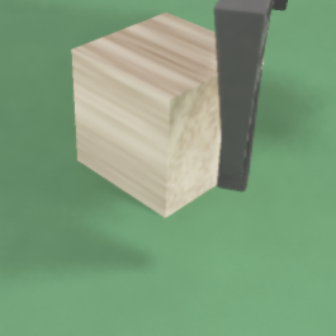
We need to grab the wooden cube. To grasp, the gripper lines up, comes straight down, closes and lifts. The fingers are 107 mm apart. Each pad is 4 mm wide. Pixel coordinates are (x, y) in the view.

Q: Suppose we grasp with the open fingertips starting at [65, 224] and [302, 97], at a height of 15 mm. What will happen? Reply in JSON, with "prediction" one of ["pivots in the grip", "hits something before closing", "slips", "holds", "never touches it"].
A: {"prediction": "holds"}
